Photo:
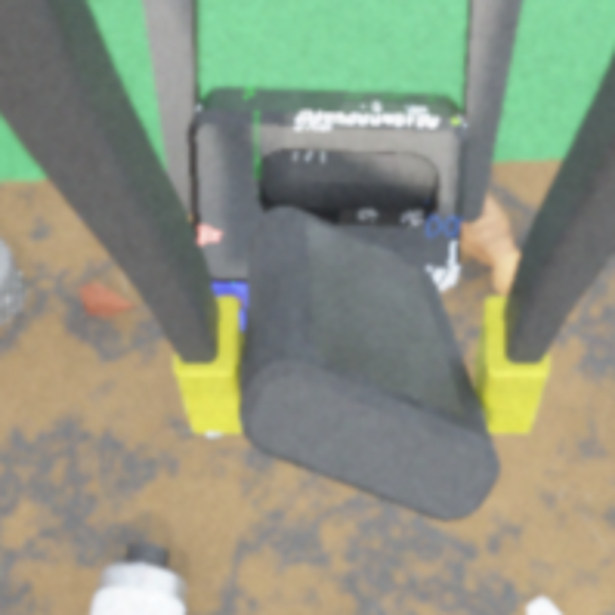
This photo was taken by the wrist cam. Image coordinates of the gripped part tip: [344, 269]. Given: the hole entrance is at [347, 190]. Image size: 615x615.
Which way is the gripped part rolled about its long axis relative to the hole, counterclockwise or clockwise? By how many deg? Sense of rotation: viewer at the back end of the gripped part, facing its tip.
Clockwise, 23 degrees

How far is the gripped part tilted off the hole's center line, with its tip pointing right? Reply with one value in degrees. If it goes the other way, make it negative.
-3

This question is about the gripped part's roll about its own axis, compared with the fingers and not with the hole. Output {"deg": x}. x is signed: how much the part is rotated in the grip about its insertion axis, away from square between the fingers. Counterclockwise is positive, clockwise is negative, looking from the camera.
{"deg": -25}

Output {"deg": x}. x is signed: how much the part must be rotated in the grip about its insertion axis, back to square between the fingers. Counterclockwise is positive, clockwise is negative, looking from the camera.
{"deg": 25}

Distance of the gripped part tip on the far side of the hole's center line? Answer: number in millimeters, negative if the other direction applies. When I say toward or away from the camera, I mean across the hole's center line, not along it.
+5.7

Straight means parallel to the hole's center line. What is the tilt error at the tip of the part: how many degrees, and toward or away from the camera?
2° away from the camera

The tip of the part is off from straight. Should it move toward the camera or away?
toward
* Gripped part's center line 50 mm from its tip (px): [361, 381]
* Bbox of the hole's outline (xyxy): [257, 151, 437, 228]
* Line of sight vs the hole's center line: 16 degrees
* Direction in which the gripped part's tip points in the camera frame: [-0.06, -0.53, 0.84]
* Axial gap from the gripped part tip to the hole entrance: 28.1 mm
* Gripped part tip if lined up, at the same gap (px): [346, 237]
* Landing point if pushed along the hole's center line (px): [345, 220]
